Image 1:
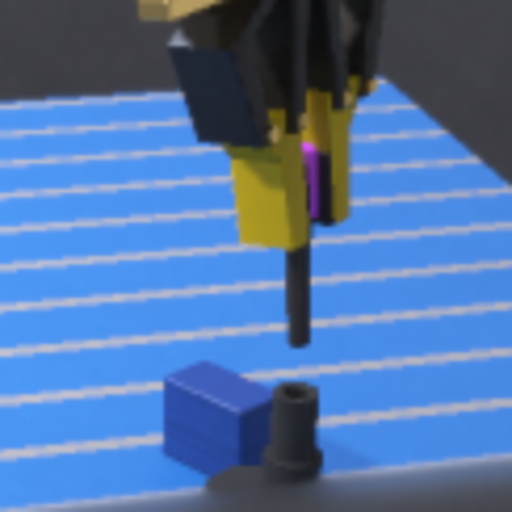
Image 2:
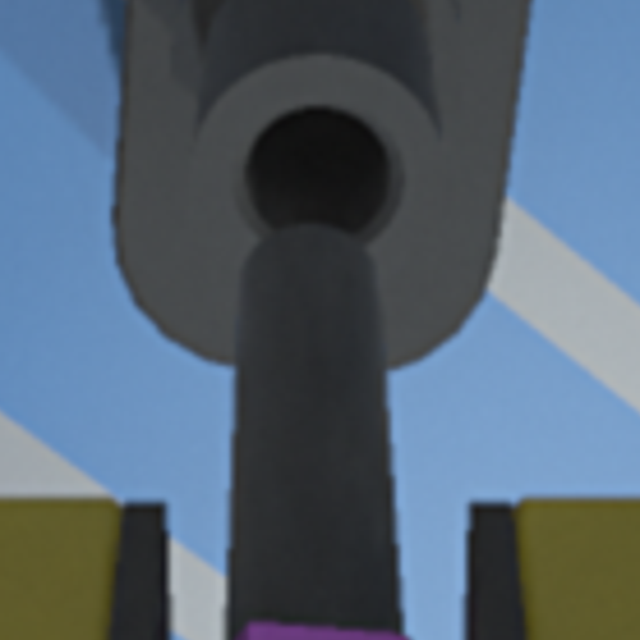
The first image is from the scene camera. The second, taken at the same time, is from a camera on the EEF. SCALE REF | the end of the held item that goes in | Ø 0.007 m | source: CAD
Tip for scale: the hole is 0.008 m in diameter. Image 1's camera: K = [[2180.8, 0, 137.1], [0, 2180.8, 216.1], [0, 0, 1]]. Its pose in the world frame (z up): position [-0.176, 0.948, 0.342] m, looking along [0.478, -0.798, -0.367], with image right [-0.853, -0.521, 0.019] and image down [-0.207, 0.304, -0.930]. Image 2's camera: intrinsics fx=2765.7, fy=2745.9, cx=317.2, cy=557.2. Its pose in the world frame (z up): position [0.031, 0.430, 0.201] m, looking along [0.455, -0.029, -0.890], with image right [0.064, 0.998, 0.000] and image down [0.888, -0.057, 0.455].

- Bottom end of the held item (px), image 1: (298, 344)
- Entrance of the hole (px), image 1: (296, 391)
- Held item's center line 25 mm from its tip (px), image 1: (298, 264)
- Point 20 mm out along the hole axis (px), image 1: (299, 329)
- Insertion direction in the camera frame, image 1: [-0.02, 0.93, 0.37]
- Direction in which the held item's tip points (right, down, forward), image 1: [0.03, 0.94, 0.34]
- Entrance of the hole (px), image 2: (318, 179)
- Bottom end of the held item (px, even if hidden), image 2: (309, 285)
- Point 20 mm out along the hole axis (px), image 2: (318, 319)
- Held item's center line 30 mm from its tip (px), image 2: (313, 602)
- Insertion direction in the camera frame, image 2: [0.00, -0.46, 0.89]
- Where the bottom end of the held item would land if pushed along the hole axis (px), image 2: (310, 182)
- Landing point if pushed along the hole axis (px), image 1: (296, 390)
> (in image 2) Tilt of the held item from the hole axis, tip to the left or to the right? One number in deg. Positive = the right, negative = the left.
-1
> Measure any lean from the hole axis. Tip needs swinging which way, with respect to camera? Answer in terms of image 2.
Away from the camera.
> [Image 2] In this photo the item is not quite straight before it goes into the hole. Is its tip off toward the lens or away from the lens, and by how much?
Toward the lens, 3°
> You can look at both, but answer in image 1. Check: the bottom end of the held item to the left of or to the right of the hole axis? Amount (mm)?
0 mm
